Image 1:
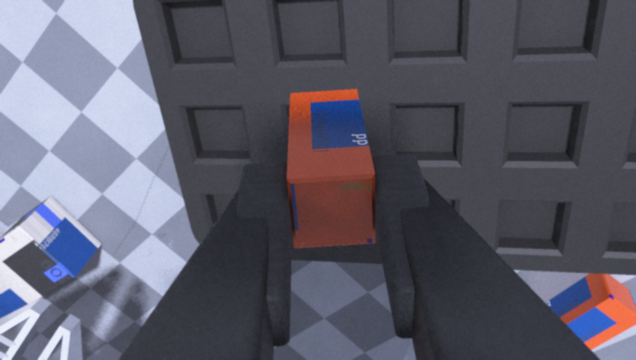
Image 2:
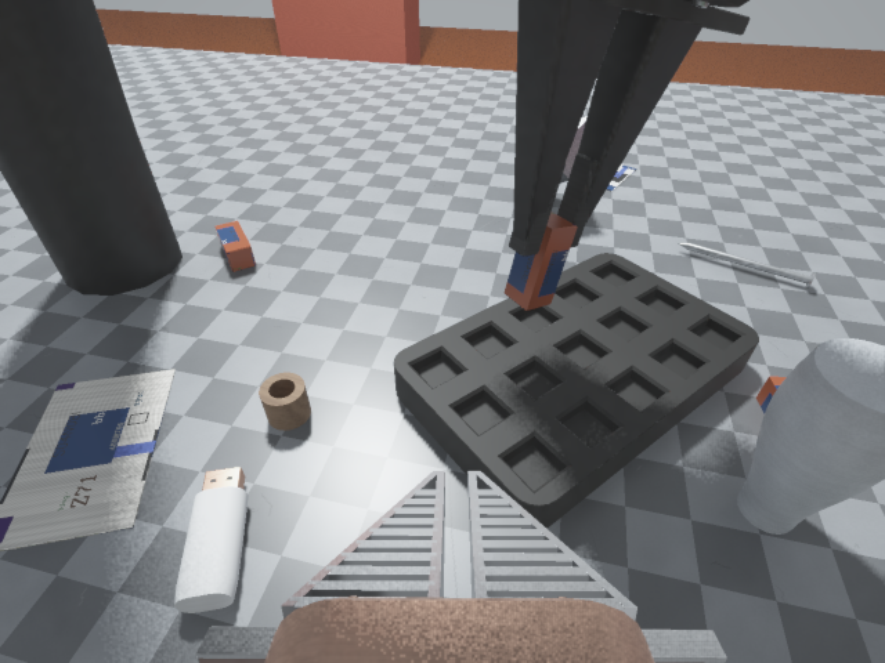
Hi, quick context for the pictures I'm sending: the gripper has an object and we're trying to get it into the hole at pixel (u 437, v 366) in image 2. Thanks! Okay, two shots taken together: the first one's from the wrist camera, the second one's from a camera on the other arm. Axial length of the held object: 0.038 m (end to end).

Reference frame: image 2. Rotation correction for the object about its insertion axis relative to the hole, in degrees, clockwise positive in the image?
-2
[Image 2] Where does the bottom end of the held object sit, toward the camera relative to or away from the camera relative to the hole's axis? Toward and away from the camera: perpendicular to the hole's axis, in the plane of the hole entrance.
away
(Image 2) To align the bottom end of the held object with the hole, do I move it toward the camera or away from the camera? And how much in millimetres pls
18 mm toward
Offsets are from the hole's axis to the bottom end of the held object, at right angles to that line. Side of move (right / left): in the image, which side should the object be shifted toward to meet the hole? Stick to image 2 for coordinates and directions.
Left
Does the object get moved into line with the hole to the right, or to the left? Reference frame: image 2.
left
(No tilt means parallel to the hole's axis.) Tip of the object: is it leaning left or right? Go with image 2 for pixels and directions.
Left.
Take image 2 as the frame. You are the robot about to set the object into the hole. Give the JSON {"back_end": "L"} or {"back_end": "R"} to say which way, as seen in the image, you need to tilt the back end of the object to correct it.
{"back_end": "L"}
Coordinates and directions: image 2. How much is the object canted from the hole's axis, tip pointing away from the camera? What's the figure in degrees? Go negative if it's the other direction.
-8
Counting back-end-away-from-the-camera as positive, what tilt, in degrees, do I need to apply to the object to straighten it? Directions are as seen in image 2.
-8 degrees
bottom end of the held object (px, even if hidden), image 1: (325, 120)
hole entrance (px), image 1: (195, 34)
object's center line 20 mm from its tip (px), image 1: (328, 163)
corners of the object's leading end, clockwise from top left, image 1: (293, 94), (354, 90), (355, 144), (297, 148)
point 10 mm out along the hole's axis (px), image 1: (182, 46)
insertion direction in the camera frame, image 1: [0.17, -0.53, 0.83]
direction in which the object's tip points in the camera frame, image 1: [-0.03, -0.53, 0.85]
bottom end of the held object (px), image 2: (527, 299)
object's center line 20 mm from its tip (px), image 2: (539, 259)
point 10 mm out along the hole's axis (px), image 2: (437, 350)
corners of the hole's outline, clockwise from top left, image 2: (410, 363), (441, 348), (464, 369), (433, 386)
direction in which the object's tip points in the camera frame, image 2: [-0.17, 0.81, 0.56]
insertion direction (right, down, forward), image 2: [0.00, 0.75, 0.66]
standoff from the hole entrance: 28 mm
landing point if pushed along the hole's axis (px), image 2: (520, 346)
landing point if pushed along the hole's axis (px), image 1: (342, 74)
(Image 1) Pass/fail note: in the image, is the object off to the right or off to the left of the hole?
Off to the right
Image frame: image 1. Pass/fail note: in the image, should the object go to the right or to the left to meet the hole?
To the left
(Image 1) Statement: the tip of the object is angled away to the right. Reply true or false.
false
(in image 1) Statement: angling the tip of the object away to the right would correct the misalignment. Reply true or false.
true
